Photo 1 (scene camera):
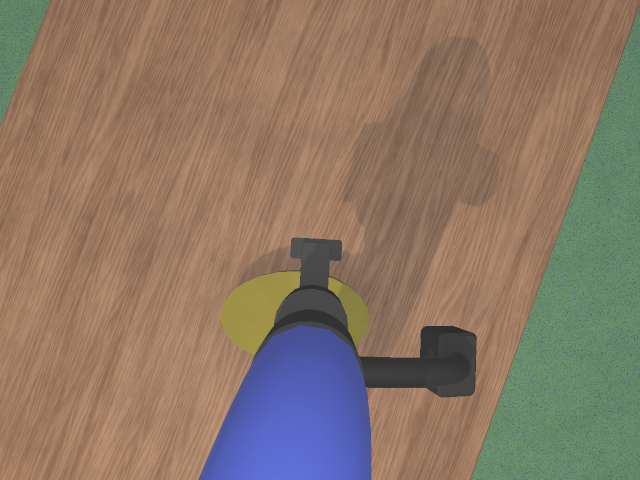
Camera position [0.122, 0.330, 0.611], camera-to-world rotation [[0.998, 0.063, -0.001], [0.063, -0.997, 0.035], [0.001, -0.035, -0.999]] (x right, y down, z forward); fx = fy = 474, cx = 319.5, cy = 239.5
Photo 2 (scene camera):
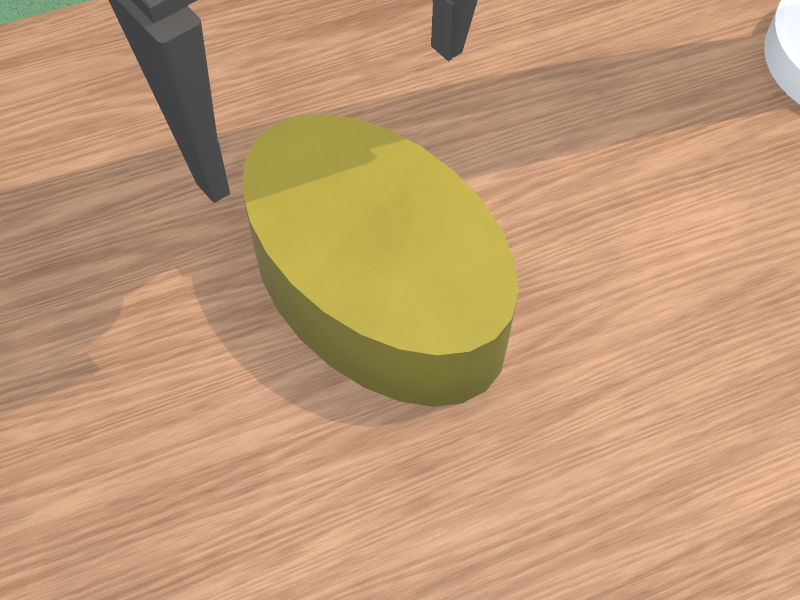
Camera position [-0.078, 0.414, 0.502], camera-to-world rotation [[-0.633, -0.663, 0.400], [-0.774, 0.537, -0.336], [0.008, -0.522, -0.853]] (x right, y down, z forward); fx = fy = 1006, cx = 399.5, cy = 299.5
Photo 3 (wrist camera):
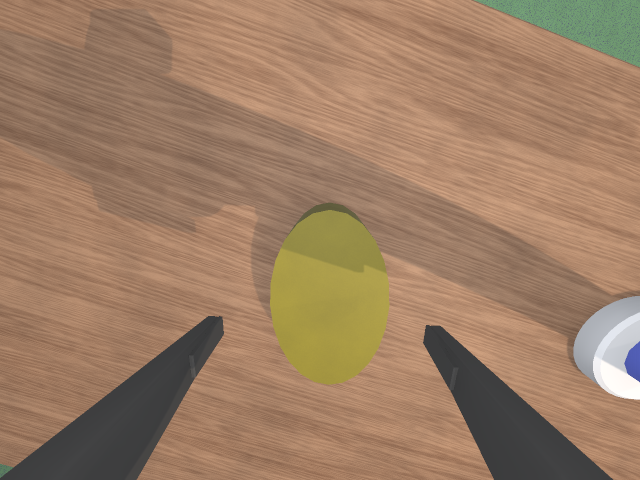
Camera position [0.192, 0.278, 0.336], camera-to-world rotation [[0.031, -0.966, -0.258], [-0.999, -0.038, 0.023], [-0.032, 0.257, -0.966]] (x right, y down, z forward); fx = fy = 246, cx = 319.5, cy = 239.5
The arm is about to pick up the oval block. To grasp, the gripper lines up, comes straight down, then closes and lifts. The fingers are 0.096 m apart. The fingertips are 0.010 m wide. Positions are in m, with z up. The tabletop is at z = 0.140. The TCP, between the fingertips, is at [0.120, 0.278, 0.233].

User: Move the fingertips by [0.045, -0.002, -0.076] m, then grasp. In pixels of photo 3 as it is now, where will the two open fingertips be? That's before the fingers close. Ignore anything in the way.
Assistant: [265, 210] and [396, 214]

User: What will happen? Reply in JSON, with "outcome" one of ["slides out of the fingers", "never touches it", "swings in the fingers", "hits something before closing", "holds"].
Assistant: {"outcome": "slides out of the fingers"}
